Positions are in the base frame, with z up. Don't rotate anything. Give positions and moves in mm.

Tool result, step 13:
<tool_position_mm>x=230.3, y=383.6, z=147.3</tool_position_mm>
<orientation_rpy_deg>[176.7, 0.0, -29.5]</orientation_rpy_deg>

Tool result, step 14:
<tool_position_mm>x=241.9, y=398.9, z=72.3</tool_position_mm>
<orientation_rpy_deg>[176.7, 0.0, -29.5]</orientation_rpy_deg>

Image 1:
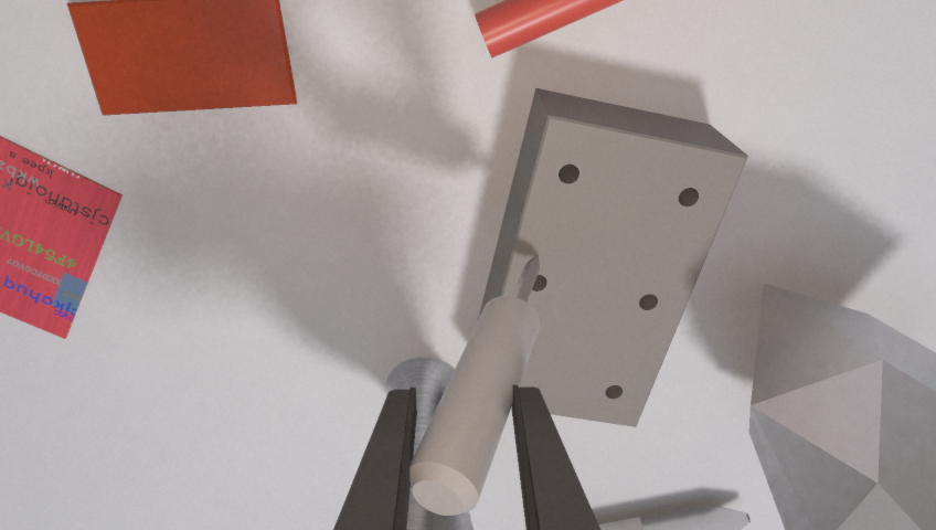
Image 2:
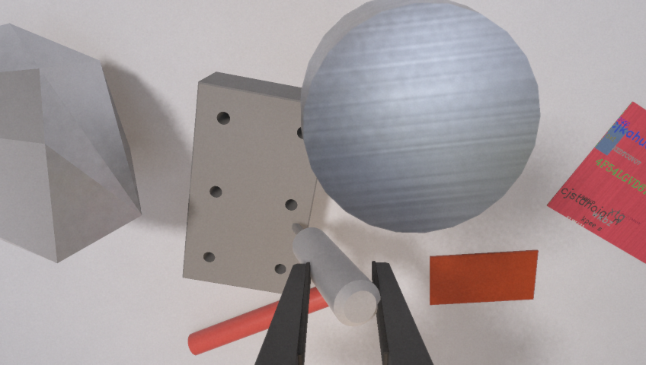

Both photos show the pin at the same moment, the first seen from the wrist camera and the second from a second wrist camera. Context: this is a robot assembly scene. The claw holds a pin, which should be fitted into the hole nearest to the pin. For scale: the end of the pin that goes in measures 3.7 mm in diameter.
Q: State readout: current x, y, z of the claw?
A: x=241.9, y=398.9, z=72.3

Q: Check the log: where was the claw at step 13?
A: x=230.3, y=383.6, z=147.3
